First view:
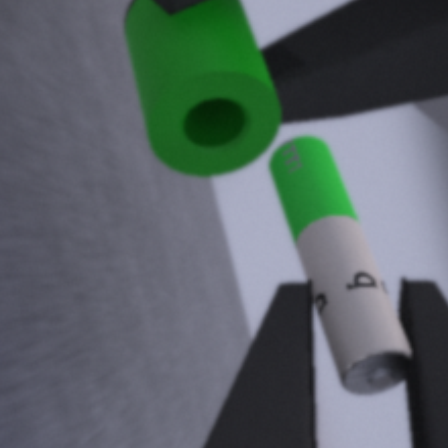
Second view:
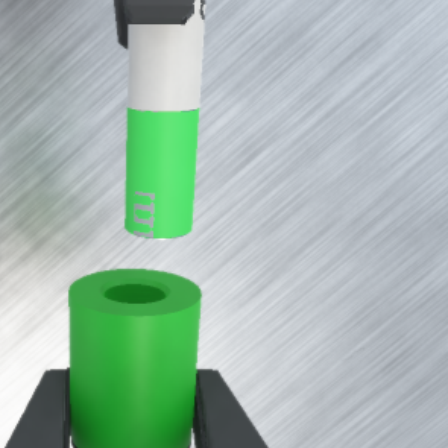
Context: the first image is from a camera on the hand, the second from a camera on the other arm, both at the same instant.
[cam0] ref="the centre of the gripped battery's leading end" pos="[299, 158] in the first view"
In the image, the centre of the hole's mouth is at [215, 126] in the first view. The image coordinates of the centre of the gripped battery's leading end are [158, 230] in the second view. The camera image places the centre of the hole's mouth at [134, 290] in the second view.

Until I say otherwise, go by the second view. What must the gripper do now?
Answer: Shift the gripped battery 3.6 mm left and 11.2 mm away from the camera. Then slide it straight in.
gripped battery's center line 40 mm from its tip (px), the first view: [370, 351]
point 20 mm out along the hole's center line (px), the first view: [238, 206]
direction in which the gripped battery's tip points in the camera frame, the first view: [-0.24, -0.73, 0.64]
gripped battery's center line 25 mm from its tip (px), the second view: [164, 59]
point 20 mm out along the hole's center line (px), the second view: [137, 178]
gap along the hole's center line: 14.5 mm
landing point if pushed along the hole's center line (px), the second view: [154, 315]
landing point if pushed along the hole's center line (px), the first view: [278, 103]
